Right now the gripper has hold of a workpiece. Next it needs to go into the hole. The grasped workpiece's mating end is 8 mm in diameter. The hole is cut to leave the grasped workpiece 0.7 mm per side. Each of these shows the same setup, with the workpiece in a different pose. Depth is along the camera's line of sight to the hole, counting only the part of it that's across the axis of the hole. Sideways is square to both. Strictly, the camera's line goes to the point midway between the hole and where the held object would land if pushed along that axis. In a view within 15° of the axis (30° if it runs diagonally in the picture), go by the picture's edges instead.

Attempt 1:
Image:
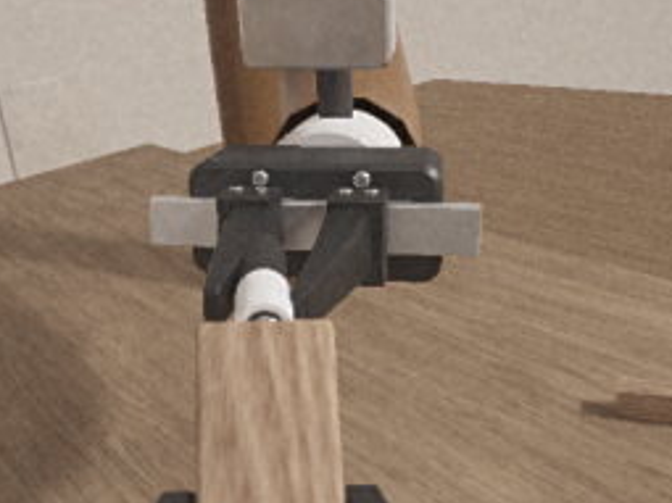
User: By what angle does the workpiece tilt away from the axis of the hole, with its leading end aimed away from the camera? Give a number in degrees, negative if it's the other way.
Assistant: 0
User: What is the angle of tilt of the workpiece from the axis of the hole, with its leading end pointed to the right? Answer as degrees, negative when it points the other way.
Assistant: 0
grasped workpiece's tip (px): (264, 335)
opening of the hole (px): (264, 332)
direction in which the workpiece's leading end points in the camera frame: [-0.02, -0.20, 0.98]

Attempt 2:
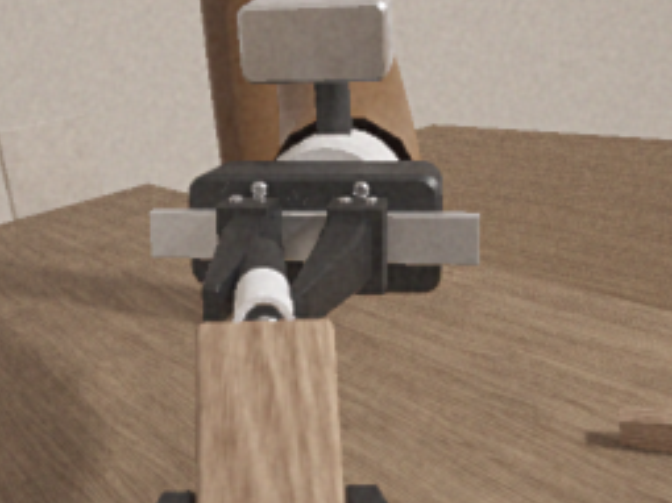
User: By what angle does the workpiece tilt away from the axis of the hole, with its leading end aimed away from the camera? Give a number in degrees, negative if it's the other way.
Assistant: -3
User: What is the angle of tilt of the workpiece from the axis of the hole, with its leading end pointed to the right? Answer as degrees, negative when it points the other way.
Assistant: 0
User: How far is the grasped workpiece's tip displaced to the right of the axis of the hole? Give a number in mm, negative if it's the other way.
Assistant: 0.1
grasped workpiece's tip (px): (264, 335)
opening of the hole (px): (263, 325)
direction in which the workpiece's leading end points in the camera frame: [-0.02, -0.20, 0.98]

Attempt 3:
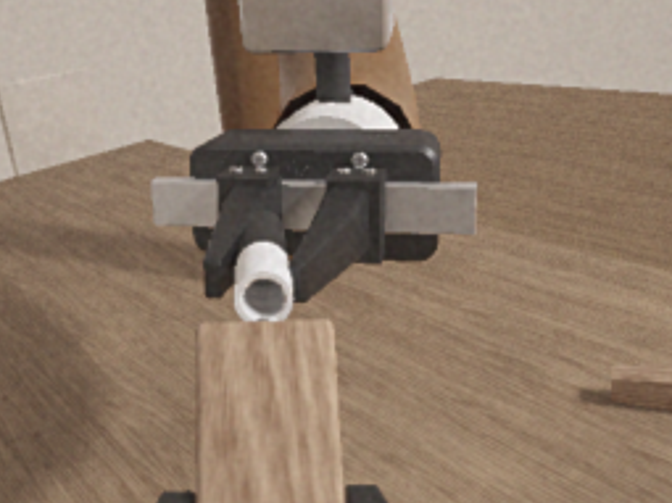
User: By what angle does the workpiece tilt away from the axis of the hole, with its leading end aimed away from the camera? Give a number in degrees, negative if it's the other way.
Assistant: 0
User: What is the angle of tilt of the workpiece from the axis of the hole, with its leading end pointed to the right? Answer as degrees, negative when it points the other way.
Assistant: 0
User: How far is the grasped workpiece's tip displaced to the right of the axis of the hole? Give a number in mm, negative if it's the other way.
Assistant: 0.0
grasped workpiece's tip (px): (264, 335)
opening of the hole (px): (263, 299)
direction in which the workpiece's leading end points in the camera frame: [-0.02, -0.20, 0.98]

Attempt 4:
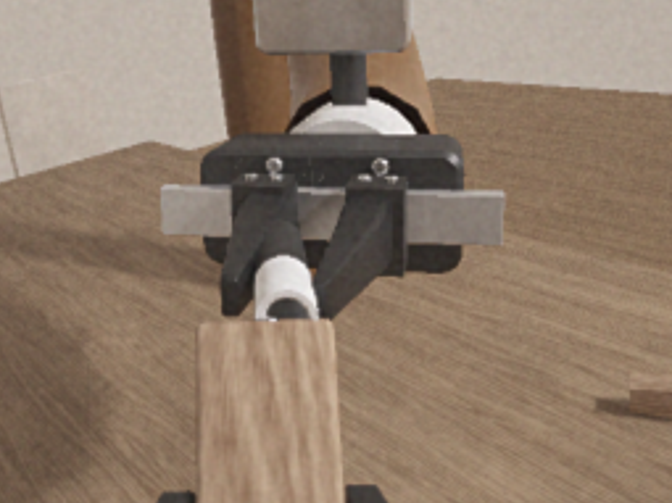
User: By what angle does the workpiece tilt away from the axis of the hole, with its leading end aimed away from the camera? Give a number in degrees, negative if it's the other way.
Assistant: 0
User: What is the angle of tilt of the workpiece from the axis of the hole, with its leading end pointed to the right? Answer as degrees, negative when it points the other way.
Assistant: 0
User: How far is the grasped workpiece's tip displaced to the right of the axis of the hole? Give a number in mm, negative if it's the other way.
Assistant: -4.7
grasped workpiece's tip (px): (264, 335)
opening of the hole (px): (286, 320)
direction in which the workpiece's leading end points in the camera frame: [-0.02, -0.20, 0.98]

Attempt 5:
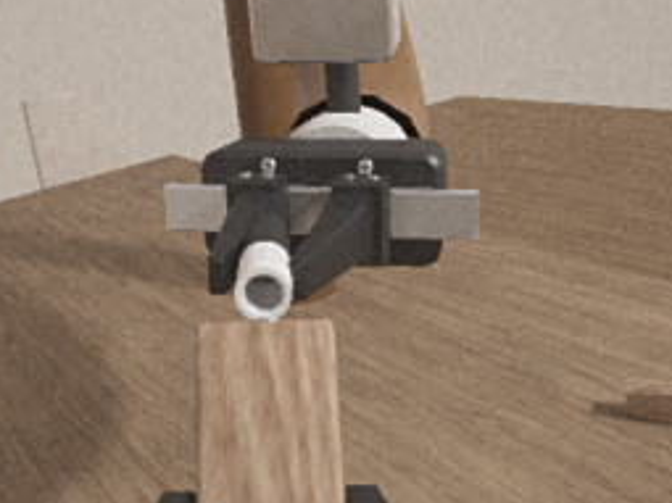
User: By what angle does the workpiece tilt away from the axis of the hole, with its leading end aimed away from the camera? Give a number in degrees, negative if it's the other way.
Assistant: -1
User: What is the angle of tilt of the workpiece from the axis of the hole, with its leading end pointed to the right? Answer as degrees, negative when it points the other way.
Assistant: -2
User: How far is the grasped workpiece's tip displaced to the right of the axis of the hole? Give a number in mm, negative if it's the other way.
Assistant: 0.9
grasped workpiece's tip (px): (264, 335)
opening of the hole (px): (263, 294)
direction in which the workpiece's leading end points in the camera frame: [-0.02, -0.20, 0.98]

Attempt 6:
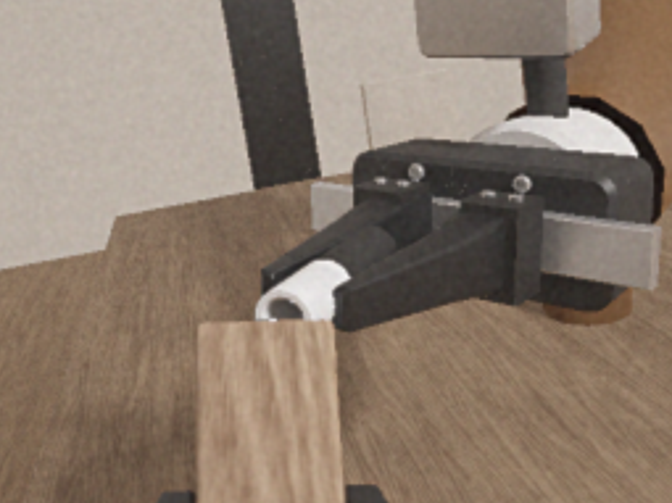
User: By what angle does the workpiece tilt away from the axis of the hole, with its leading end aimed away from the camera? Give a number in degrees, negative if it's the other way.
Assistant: 21
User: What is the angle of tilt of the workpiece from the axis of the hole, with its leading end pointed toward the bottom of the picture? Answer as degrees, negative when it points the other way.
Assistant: -18
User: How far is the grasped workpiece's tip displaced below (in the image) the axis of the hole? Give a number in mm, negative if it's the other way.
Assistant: 0.0
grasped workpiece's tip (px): (264, 335)
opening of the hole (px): (283, 320)
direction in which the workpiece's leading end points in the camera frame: [-0.02, -0.20, 0.98]

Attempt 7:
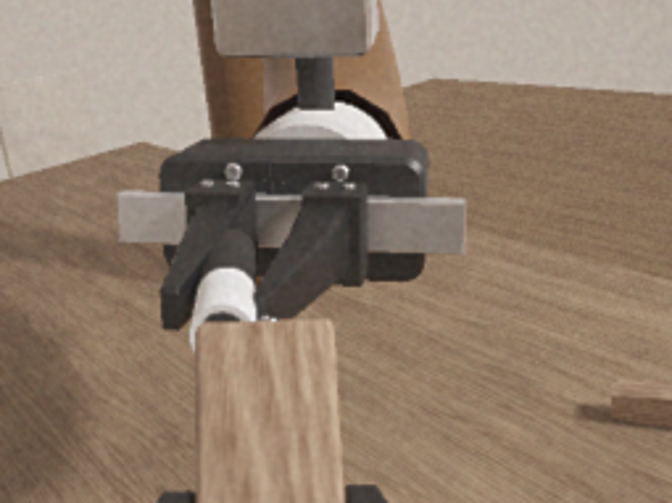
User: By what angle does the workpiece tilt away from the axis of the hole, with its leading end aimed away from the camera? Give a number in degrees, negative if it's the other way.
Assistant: 0
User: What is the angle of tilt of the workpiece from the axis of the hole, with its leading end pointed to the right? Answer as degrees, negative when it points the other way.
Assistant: 0
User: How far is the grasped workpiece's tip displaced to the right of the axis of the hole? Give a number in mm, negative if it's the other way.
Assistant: 8.5
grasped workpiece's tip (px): (265, 335)
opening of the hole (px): (222, 335)
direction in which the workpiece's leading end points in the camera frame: [-0.02, -0.20, 0.98]

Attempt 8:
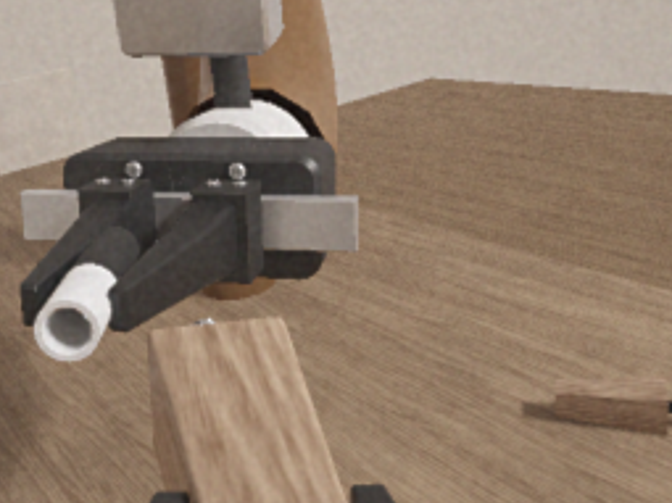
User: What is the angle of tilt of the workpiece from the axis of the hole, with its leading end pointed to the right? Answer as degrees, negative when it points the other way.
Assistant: -10
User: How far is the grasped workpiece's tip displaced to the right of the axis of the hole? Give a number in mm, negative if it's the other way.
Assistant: 26.1
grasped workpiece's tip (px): (203, 337)
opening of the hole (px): (67, 331)
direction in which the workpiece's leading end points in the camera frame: [-0.20, -0.20, 0.96]
